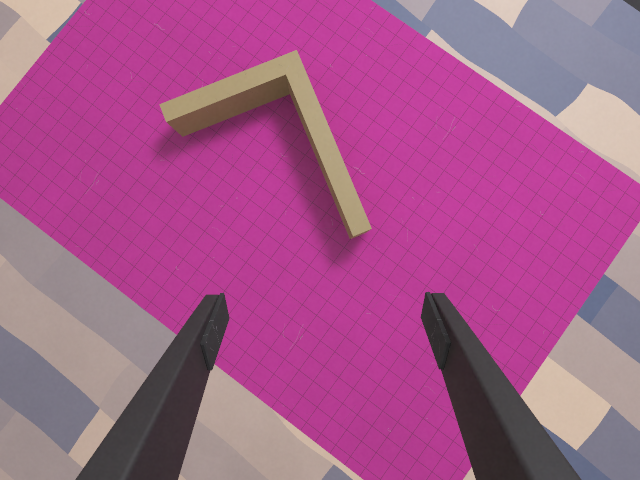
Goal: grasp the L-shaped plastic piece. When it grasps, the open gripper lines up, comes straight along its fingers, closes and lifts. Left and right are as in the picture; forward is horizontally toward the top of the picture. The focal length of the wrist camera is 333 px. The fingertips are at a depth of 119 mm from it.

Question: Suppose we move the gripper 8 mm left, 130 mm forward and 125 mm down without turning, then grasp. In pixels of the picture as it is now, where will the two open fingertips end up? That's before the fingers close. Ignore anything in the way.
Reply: (267, 112) and (359, 111)

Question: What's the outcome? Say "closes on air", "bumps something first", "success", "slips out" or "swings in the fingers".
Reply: success

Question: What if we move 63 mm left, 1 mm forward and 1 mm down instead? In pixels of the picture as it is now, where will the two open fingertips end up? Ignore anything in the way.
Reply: (56, 302) and (246, 300)

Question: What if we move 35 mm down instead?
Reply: (249, 295) and (400, 294)

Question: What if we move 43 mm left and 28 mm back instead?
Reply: (106, 386) and (303, 385)
